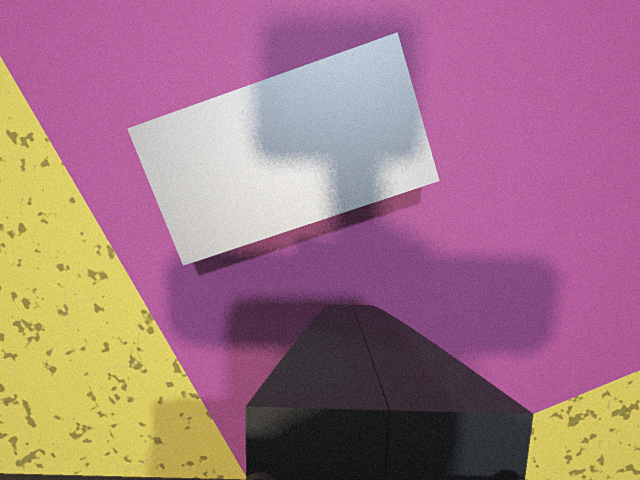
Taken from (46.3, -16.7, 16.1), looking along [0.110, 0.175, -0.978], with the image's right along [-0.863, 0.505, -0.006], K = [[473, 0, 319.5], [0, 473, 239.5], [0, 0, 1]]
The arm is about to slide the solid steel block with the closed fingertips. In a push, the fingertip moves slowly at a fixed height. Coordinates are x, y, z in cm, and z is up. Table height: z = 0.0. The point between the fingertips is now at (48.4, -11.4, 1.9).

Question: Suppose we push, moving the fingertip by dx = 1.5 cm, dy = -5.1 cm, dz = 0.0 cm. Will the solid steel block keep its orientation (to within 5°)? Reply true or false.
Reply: false
